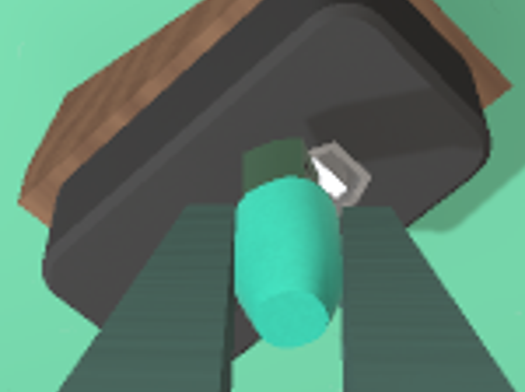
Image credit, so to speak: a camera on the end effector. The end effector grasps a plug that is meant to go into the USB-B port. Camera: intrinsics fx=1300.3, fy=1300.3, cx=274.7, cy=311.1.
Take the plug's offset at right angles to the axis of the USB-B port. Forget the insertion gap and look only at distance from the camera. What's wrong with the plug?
Too close to the camera.
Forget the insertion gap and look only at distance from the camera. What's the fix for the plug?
Move it away from the camera.
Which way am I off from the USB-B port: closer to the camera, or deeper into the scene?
Closer to the camera.
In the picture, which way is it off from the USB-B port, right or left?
left
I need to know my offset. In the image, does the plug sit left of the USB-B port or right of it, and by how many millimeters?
Left of it, 5.1 mm
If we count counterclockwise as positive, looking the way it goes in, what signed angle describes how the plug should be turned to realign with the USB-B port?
19°
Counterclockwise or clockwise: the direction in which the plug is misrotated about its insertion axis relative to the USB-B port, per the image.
clockwise
